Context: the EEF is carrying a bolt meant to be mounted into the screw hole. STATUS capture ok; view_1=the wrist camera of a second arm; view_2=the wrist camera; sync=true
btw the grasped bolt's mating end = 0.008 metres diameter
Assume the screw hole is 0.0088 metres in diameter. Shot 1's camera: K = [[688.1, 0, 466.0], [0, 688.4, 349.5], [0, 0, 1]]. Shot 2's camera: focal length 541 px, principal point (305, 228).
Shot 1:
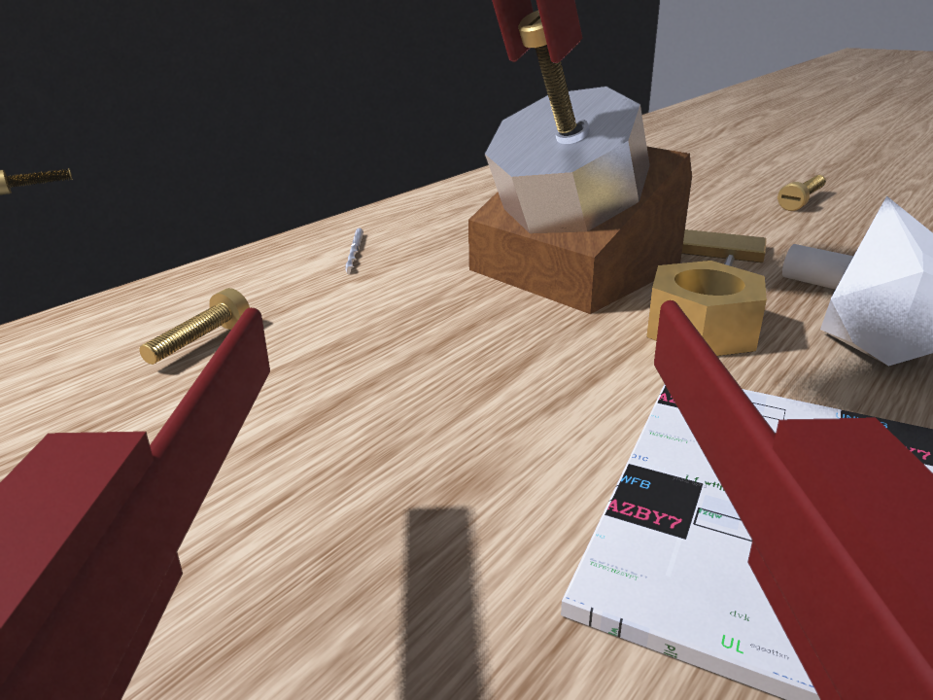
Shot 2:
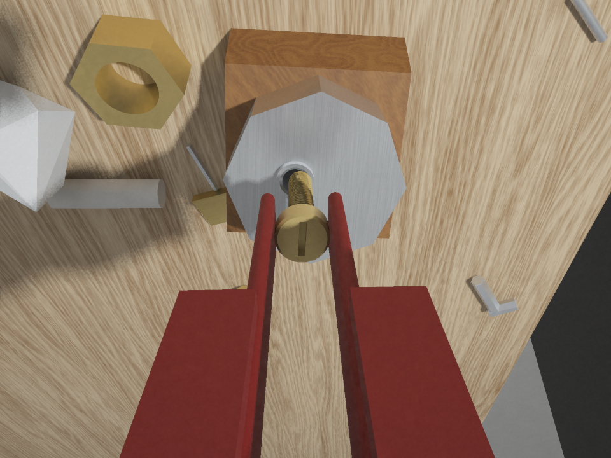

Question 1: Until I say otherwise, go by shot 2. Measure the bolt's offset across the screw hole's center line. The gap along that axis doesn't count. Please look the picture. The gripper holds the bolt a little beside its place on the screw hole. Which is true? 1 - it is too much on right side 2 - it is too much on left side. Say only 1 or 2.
1
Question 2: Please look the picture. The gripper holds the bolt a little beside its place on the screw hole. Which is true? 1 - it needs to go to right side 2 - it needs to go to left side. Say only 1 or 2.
2
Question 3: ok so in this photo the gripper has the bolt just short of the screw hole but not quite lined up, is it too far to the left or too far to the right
too far to the right
